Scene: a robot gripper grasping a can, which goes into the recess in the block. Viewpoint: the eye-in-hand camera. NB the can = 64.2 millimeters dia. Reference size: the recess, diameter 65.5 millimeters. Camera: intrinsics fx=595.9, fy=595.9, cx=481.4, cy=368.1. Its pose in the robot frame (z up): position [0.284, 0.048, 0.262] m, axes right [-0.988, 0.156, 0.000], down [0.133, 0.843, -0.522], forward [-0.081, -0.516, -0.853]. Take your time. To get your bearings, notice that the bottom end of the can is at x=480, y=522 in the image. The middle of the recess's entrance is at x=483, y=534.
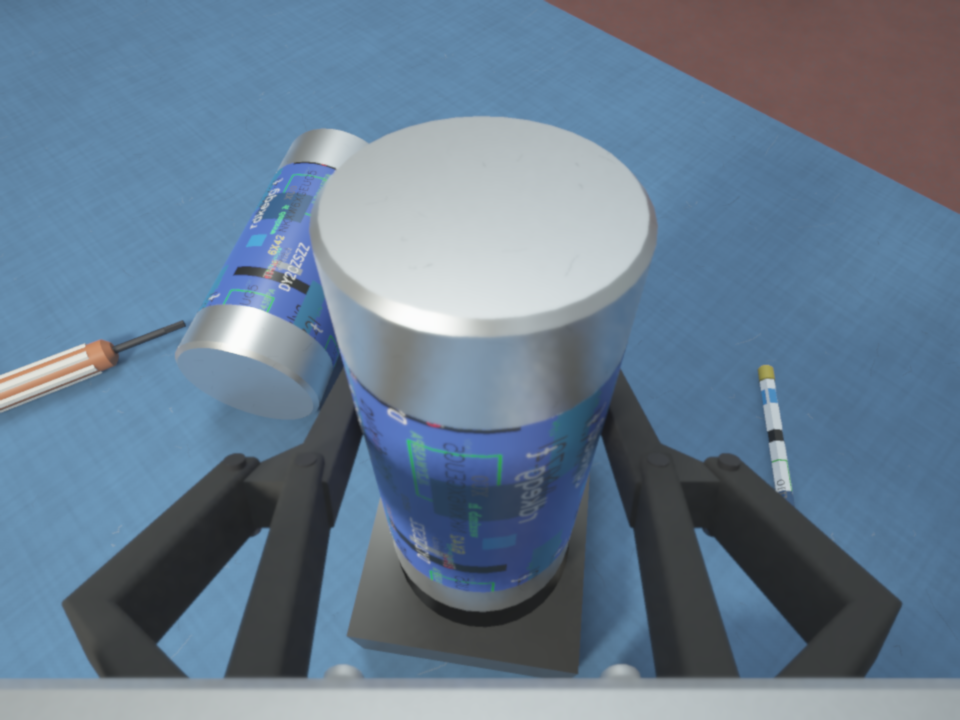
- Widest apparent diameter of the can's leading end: 164 px
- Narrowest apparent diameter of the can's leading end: 154 px
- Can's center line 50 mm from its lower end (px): x=481, y=451
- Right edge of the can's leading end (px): x=562, y=522
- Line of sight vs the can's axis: 24°
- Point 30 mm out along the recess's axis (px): x=483, y=509
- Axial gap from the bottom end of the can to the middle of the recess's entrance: 10.4 mm
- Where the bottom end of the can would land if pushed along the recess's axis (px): x=480, y=530

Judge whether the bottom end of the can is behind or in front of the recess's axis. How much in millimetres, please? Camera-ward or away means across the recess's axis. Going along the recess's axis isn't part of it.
Behind, 1.4 mm

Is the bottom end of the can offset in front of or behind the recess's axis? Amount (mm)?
Behind, 1.4 mm

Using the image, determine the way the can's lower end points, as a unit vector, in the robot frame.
[0.02, 0.13, -0.99]

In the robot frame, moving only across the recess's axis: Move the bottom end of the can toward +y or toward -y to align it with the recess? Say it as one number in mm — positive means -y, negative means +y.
-1.5

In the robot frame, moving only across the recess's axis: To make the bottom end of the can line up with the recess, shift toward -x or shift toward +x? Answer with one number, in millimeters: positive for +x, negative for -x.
-0.5

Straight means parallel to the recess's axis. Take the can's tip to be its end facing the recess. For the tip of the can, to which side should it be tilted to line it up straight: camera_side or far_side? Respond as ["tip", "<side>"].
["tip", "far_side"]

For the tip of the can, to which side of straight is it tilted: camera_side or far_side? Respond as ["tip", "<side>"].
["tip", "camera_side"]

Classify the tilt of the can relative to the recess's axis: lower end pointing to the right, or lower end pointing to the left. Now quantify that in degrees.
0°
